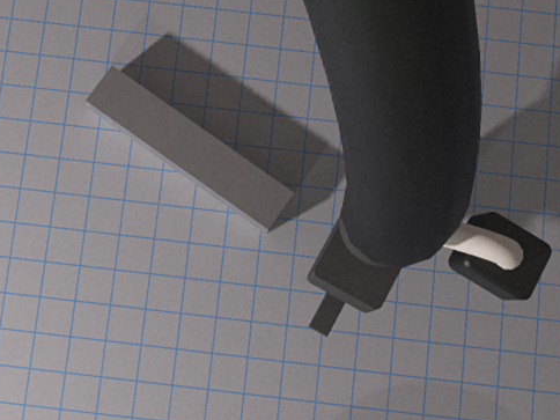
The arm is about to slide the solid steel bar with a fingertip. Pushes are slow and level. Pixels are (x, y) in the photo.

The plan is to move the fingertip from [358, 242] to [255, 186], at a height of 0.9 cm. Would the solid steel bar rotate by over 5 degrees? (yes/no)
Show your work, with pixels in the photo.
In the photo, it goes mostly left.
The center of mass is at [189, 149].
The push's line passes through the center of mass.
Pushing left, through the center of mass, slides it with almost no turn.
Answer: no
